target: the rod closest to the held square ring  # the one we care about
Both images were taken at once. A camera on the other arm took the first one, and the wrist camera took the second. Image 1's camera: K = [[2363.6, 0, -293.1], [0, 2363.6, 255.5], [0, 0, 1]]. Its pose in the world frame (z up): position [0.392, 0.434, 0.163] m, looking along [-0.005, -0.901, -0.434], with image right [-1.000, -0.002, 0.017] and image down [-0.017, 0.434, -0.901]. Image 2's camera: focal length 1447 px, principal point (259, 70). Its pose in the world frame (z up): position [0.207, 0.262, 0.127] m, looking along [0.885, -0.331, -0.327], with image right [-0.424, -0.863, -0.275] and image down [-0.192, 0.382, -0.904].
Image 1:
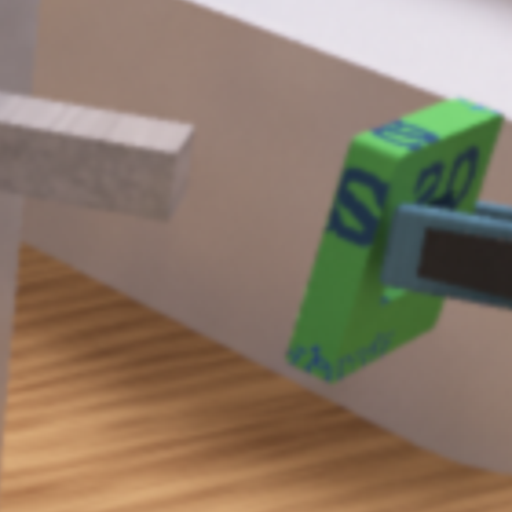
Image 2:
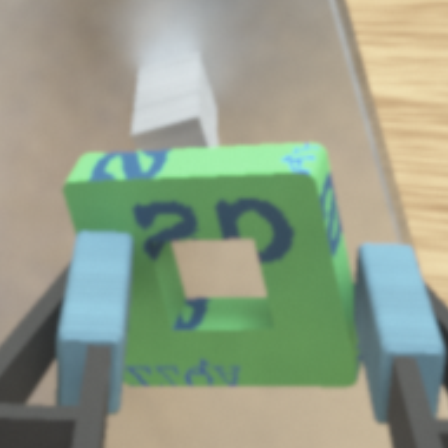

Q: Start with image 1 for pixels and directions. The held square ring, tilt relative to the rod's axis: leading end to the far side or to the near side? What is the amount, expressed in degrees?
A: 14.3 degrees to the far side
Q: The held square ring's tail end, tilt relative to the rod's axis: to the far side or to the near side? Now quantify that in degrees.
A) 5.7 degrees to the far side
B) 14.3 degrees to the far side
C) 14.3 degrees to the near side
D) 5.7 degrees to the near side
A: C
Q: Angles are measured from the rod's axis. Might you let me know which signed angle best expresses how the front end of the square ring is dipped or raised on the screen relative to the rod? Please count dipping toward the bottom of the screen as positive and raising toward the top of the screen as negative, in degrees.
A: -12.2°
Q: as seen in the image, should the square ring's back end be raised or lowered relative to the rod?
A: it should be raised.
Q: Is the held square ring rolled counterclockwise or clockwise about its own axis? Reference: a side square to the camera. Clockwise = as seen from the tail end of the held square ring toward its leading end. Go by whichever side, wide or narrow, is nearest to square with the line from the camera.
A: counterclockwise
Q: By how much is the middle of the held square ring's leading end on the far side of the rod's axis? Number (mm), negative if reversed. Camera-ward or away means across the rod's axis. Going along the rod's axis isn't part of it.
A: +5
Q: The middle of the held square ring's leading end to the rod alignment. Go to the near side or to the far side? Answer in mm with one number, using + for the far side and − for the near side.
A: -5
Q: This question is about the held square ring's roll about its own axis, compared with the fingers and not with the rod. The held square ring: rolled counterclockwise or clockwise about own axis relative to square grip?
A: counterclockwise
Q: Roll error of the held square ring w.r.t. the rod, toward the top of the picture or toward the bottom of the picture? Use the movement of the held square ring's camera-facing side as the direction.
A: up
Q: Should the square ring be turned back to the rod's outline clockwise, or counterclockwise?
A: counterclockwise
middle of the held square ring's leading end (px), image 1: (372, 227)
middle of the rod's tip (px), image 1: (181, 174)
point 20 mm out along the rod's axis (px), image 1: (389, 211)
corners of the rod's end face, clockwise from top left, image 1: (194, 126), (186, 194), (168, 222), (176, 152)
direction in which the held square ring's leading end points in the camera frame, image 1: [-0.74, -0.39, 0.55]
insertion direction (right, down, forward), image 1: [-0.91, -0.19, 0.36]
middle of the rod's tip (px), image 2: (175, 156)
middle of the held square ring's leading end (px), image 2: (225, 254)
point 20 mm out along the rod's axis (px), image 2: (171, 240)
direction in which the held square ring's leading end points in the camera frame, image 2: [0.23, -0.48, 0.84]
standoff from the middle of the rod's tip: 18 mm
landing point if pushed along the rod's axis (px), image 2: (222, 177)
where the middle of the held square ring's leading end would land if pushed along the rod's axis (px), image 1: (187, 193)
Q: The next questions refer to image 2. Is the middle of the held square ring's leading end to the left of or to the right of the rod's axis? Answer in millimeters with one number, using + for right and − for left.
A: +5
